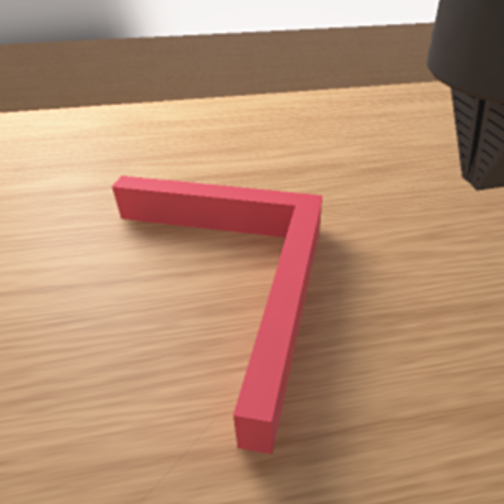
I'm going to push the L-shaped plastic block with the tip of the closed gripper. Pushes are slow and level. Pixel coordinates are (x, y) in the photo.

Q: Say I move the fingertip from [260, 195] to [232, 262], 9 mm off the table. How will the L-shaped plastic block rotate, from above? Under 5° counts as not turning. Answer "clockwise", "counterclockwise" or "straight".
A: counterclockwise
